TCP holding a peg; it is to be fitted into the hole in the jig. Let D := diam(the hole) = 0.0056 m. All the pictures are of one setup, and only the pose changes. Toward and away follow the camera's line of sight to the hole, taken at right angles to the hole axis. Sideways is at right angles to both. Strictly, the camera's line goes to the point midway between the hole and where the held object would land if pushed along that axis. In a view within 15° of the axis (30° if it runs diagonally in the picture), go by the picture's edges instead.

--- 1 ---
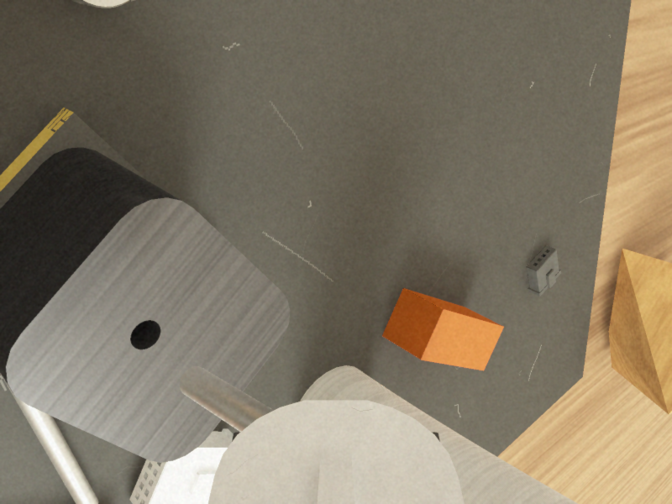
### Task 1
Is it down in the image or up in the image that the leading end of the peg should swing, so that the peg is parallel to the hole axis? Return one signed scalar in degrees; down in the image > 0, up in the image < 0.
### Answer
-7
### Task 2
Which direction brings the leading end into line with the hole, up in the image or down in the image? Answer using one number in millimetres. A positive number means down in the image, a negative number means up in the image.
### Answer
-0.2
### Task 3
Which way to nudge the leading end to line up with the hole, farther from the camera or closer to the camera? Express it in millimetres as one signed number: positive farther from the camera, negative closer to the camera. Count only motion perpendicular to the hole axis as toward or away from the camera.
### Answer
+0.2
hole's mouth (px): x=145, y=335
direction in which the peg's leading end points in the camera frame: [-0.69, -0.20, 0.70]

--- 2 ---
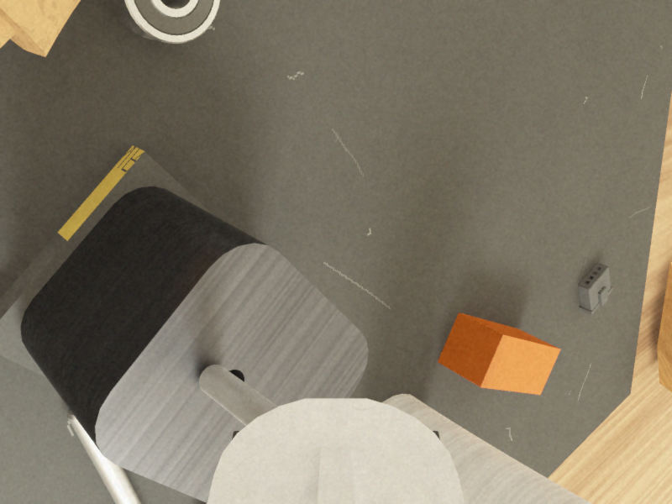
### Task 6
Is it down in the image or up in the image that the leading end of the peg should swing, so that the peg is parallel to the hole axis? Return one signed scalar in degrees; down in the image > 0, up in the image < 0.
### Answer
-3
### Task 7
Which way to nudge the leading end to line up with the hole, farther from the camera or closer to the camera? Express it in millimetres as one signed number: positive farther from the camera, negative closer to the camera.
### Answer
+4.7
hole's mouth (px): x=230, y=385
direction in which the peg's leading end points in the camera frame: [-0.61, -0.20, 0.77]

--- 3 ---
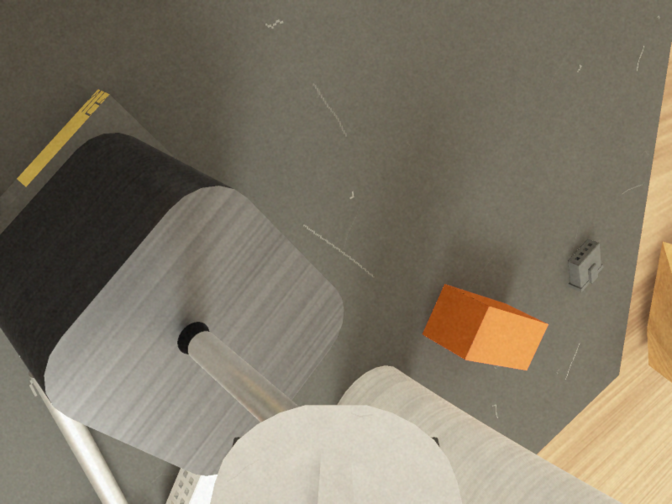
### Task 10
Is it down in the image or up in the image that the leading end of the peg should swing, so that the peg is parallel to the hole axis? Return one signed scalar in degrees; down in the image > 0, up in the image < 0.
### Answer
0
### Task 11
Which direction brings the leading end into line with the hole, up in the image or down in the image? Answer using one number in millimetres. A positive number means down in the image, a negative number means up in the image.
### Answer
0.0
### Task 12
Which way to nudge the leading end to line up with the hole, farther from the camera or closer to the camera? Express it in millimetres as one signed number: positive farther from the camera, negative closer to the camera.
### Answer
0.0
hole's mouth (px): x=193, y=338
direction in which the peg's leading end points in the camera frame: [-0.64, -0.34, 0.68]

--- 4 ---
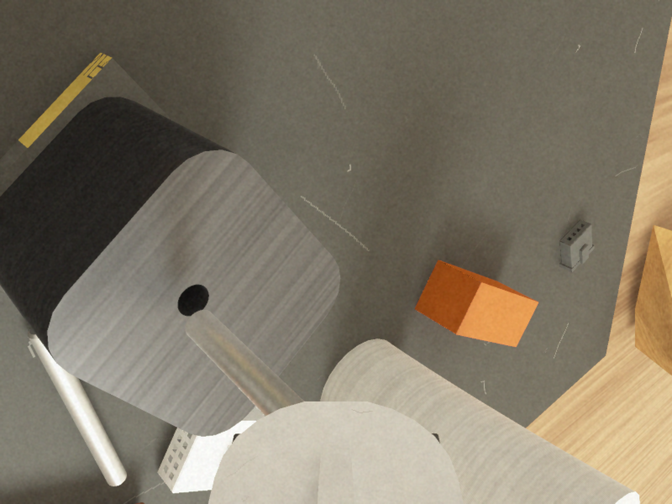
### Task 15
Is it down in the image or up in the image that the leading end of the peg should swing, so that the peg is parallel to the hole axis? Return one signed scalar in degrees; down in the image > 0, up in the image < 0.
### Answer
+2
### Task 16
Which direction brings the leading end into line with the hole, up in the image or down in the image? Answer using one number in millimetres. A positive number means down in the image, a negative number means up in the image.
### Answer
-2.0
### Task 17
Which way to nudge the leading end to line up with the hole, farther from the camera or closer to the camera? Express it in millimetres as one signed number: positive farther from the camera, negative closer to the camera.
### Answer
+1.4
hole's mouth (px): x=193, y=300
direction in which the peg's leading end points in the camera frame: [-0.64, -0.43, 0.63]
